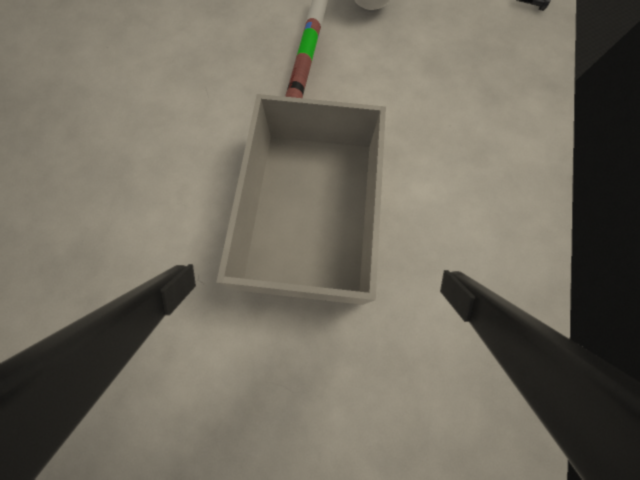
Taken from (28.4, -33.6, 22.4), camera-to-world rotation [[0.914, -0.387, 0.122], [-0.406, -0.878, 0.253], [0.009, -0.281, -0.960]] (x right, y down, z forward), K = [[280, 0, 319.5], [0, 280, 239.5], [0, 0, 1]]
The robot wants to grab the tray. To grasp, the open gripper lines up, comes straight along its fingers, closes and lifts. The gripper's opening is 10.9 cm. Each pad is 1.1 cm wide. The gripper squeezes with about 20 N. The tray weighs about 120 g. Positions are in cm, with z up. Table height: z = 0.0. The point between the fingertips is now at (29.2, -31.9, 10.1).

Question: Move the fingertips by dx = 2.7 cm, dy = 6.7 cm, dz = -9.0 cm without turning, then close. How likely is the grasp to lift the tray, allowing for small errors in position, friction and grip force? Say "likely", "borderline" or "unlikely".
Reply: borderline
